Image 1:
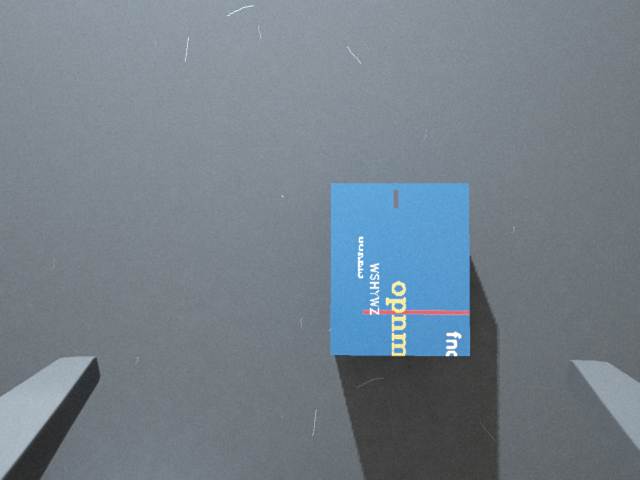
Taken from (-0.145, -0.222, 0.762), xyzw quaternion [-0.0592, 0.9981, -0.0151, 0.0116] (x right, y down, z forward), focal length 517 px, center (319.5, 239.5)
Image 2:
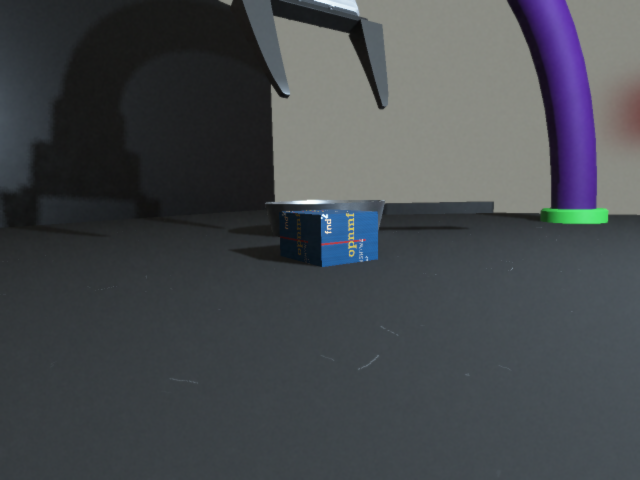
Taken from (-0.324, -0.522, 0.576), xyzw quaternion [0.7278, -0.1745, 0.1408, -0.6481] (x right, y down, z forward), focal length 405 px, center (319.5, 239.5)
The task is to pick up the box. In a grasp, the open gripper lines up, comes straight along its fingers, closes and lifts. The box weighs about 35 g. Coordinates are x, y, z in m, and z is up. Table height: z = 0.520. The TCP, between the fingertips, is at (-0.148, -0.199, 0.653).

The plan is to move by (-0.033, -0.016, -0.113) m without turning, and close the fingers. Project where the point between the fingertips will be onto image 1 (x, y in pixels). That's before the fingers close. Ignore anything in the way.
(412, 284)

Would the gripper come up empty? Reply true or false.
false

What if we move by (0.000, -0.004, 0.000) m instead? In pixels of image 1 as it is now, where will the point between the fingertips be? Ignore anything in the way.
(332, 349)
